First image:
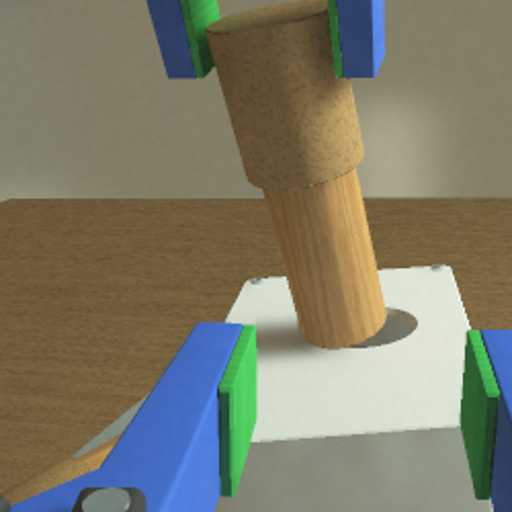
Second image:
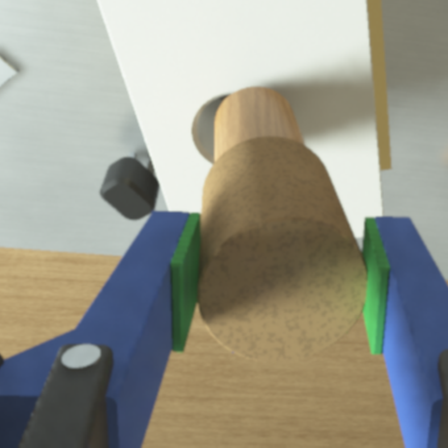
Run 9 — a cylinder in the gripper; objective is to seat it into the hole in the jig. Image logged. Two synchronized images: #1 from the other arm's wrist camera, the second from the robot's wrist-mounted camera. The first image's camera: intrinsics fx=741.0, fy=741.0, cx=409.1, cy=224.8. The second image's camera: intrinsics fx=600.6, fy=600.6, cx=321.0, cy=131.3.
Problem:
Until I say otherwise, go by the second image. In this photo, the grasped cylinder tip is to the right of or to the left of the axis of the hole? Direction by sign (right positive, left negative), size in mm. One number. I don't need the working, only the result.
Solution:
4.8
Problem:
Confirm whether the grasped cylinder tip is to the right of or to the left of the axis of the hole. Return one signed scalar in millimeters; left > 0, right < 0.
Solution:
-4.8
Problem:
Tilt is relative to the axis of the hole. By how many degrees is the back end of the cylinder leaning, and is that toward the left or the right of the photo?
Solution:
4°, toward the right.
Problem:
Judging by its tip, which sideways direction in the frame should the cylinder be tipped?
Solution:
Right
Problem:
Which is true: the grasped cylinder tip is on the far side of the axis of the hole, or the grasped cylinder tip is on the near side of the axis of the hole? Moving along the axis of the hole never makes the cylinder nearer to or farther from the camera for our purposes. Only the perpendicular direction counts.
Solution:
Near side
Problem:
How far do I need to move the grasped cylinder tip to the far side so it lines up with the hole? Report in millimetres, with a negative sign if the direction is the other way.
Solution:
6.4
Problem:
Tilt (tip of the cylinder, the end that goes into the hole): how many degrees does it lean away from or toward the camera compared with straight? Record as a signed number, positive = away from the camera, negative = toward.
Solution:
13°
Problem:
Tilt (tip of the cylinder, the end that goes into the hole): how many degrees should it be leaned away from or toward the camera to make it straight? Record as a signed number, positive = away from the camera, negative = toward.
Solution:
-13°
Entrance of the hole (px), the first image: (364, 326)
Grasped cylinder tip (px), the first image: (344, 325)
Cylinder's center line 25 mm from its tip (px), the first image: (328, 257)
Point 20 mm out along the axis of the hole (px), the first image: (360, 268)
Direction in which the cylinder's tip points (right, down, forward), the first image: [0.16, 0.88, 0.44]
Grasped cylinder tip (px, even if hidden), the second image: (255, 123)
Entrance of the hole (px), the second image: (240, 133)
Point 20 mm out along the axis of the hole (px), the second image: (239, 166)
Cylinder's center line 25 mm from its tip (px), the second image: (260, 150)
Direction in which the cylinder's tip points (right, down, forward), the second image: [-0.16, -0.36, 0.92]
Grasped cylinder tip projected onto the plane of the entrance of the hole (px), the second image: (255, 118)
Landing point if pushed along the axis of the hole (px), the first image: (345, 333)
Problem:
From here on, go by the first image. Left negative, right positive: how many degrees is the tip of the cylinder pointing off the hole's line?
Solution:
7°
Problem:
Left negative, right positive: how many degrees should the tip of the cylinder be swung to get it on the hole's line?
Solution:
-7°
